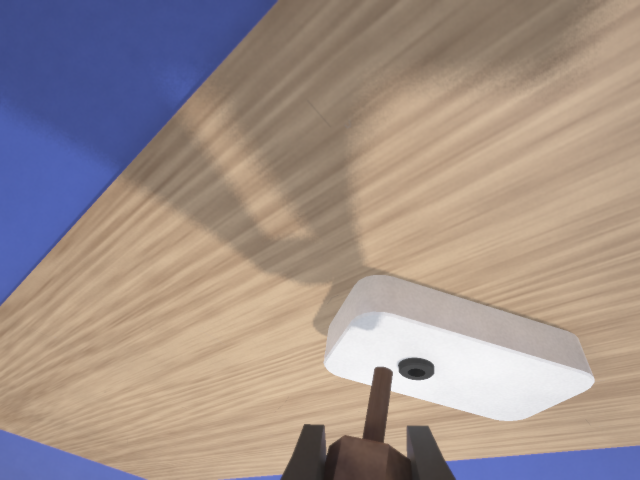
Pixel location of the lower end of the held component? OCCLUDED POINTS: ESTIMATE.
(383, 371)
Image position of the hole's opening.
(416, 372)
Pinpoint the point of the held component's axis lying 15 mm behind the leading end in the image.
(373, 437)
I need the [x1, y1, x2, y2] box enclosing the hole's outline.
[407, 368, 425, 376]
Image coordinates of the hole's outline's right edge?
(425, 373)
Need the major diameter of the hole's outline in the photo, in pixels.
18
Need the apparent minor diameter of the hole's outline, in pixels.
8
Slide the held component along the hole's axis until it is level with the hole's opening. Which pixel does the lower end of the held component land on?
(384, 339)
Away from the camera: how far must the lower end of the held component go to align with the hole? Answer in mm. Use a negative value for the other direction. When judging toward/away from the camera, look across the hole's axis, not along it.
+16.9
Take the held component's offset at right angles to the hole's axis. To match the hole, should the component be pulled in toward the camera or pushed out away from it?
Pushed out
